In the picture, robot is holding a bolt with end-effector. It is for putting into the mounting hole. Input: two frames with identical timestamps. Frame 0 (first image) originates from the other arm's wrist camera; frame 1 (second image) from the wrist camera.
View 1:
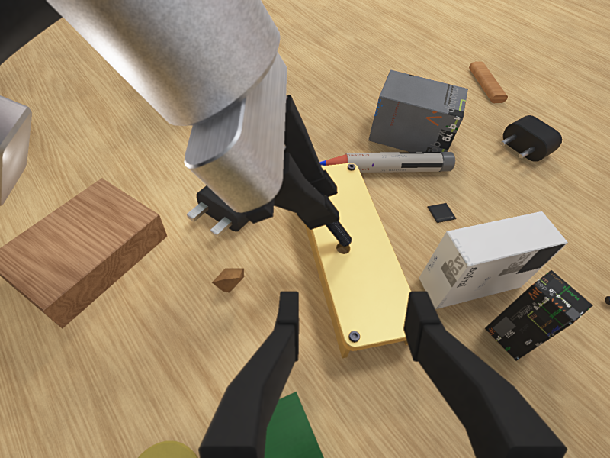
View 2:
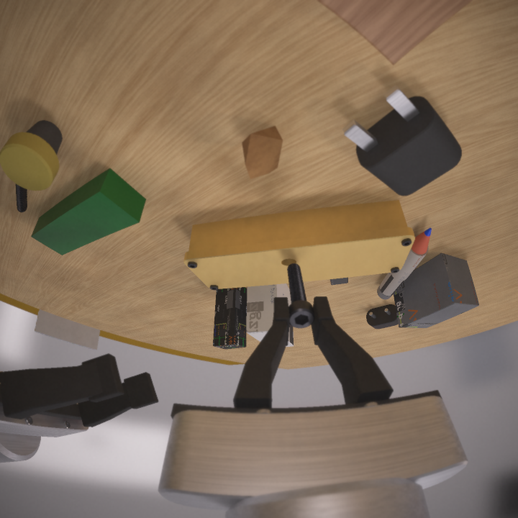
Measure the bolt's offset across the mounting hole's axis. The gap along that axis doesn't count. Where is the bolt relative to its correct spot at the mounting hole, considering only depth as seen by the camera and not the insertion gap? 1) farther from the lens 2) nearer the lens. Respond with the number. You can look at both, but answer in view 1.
1

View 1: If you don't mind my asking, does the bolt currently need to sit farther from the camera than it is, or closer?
closer

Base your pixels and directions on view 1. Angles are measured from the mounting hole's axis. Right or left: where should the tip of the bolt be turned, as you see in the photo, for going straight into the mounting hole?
left

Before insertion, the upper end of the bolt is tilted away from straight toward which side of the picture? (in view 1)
Left

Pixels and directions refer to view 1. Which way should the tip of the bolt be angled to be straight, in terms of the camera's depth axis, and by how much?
Toward the camera, 9.5°
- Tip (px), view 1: x=346, y=241
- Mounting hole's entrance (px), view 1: x=343, y=248
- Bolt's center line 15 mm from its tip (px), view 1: x=336, y=228
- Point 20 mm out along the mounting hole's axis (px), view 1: x=348, y=228
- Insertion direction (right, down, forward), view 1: [-0.06, 0.60, 0.80]
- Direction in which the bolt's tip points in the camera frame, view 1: [0.47, 0.53, 0.70]
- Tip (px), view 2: x=293, y=268
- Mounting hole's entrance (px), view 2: x=288, y=262
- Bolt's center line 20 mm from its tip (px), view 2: x=296, y=288
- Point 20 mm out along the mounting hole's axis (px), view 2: x=290, y=294
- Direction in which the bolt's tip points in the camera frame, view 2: [0.00, -0.48, 0.88]
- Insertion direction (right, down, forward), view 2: [0.00, -0.87, 0.49]
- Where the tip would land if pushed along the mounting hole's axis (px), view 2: x=293, y=263
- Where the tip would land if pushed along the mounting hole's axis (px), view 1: x=345, y=244

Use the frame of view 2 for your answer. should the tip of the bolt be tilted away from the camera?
no
